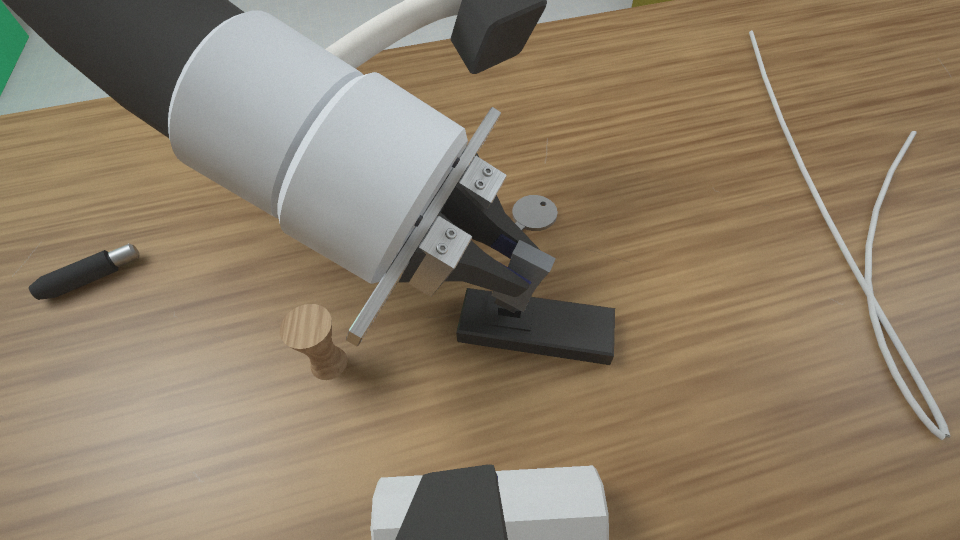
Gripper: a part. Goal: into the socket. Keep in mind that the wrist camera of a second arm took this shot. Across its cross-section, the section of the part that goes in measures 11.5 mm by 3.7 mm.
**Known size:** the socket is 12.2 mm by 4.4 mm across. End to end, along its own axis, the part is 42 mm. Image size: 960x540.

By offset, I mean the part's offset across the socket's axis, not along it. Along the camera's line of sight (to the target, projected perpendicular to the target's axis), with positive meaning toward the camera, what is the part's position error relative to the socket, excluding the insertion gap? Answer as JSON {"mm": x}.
{"mm": -1.5}
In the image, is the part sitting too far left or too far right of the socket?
Left
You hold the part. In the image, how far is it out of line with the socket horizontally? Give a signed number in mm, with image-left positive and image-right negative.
+2.1 mm
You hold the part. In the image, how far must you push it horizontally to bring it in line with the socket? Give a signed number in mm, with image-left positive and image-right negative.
-2.1 mm
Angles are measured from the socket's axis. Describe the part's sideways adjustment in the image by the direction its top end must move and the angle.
Left, 17°
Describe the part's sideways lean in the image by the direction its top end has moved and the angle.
Right, 17°
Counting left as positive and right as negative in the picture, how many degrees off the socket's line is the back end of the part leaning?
-17°
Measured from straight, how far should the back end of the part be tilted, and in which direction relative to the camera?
3°, toward the camera
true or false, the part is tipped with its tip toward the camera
true
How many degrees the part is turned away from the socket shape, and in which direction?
13° clockwise
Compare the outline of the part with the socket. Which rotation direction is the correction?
Counterclockwise
